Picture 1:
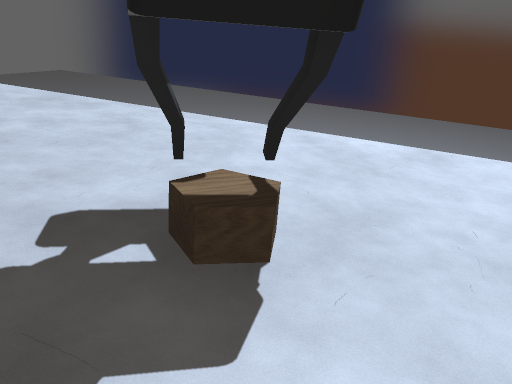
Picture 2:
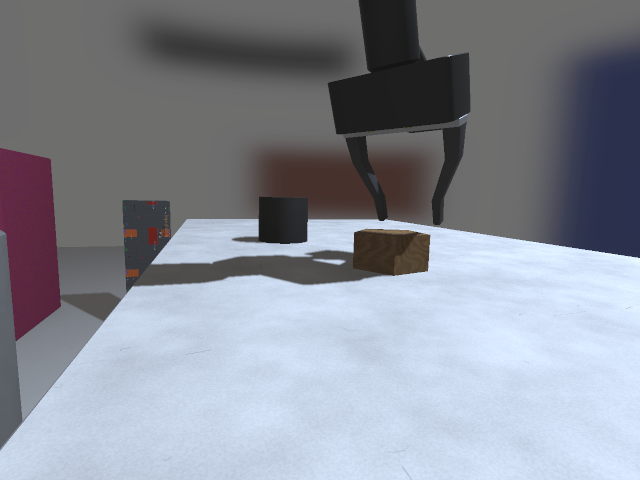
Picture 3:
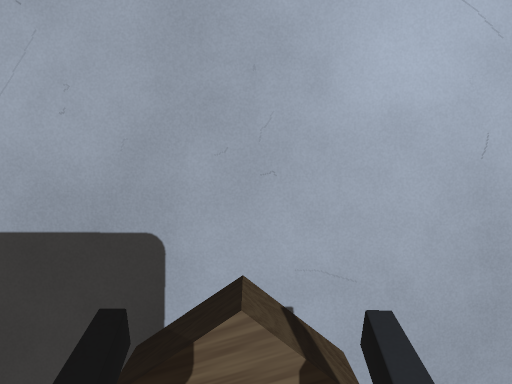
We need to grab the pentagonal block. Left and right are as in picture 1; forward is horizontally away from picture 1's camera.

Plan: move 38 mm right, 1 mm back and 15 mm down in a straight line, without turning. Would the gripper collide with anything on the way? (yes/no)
yes
